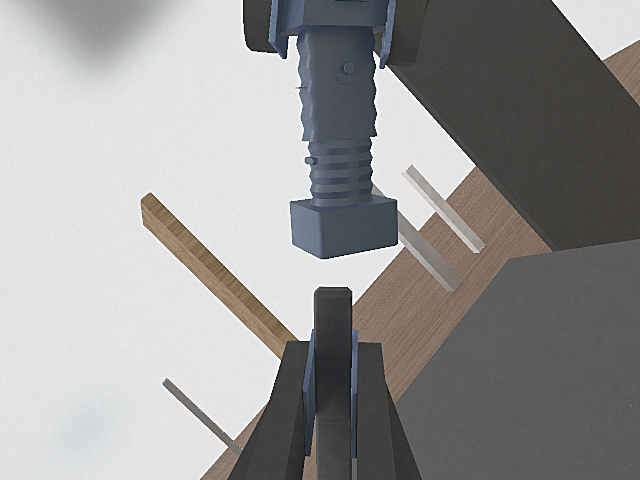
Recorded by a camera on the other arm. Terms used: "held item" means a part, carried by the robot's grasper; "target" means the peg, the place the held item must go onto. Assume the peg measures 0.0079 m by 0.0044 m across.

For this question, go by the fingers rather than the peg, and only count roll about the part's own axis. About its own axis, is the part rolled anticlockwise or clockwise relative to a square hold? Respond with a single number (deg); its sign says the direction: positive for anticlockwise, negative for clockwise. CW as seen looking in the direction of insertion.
+31
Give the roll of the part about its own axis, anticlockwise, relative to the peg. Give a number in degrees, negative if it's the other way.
+31
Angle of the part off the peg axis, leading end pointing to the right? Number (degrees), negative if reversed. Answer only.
+2
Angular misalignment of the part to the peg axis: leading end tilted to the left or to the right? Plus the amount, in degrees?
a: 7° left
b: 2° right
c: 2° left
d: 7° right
b
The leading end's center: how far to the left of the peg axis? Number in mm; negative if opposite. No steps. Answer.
-2.3
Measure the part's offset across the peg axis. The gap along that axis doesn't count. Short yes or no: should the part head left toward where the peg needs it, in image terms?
Yes
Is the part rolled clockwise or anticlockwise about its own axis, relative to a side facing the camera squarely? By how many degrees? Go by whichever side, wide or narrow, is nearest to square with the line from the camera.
anticlockwise, 29°
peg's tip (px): (333, 288)
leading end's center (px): (344, 244)
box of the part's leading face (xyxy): [290, 231, 400, 260]
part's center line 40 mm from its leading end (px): (335, 31)
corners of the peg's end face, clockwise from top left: (319, 286), (347, 286), (347, 290), (318, 290)
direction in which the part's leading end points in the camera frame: [0.05, 0.97, 0.25]
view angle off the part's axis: 75°
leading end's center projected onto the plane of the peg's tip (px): (344, 289)
